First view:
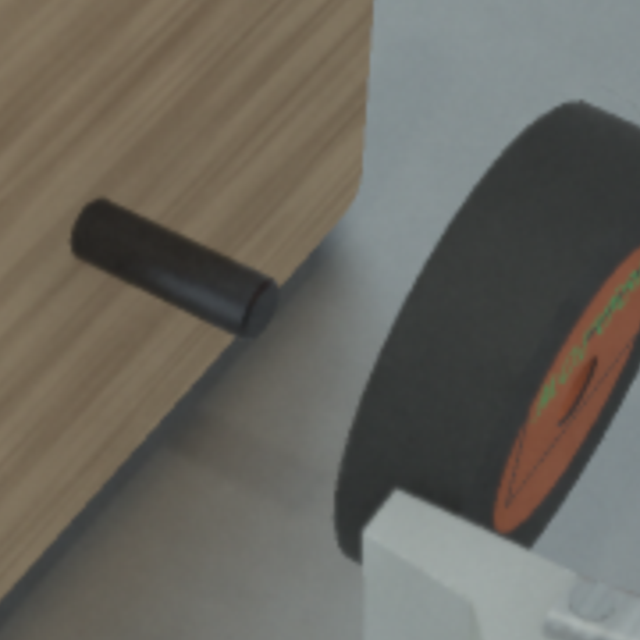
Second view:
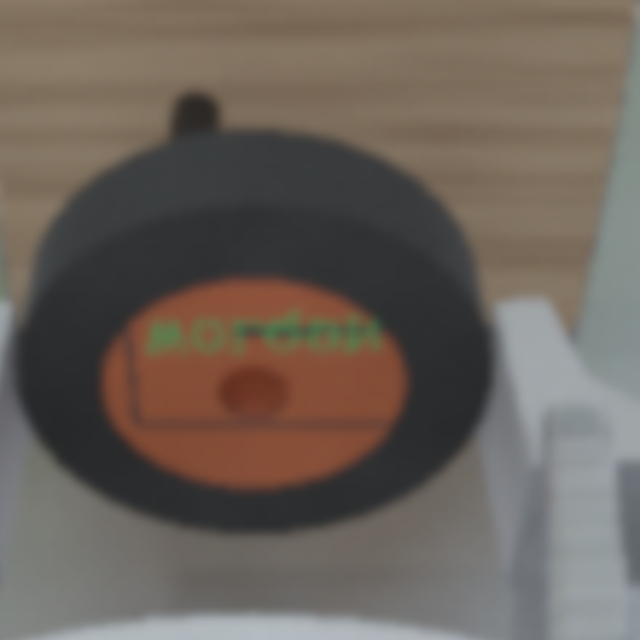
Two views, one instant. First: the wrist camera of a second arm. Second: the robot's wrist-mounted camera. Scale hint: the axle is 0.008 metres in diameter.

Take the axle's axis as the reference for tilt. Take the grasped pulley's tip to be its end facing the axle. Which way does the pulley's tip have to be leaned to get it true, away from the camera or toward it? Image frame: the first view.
Away

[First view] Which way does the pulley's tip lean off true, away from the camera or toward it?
Toward

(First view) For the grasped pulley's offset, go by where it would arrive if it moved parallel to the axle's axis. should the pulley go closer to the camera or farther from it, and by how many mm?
closer to the camera, 5 mm

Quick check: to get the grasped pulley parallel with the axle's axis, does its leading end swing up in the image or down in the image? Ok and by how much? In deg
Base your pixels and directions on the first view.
1° down

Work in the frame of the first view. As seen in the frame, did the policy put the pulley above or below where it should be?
Above

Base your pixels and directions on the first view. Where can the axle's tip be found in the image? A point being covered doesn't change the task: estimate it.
[263, 311]

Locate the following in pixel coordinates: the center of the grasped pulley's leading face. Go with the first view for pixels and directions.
[464, 335]

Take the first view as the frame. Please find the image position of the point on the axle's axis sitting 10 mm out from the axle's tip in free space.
[336, 347]

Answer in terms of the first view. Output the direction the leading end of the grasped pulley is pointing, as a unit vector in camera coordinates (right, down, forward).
[-0.81, -0.48, 0.34]

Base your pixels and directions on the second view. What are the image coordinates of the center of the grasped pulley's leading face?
[254, 308]

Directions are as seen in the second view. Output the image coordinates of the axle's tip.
[189, 209]

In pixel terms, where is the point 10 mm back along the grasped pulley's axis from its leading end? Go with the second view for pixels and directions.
[254, 365]

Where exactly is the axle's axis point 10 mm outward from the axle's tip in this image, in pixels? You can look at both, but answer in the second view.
[186, 254]

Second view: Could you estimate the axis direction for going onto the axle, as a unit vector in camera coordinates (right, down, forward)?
[0.01, -0.58, 0.81]

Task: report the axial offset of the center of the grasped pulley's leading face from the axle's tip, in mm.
21

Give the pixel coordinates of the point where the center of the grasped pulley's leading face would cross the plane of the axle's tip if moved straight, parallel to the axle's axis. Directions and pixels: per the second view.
[254, 206]

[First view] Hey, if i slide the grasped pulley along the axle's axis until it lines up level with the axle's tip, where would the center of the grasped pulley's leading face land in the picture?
[305, 261]

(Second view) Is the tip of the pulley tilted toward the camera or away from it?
toward

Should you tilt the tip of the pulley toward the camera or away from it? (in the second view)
away

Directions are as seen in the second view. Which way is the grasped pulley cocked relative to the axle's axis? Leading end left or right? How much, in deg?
0°
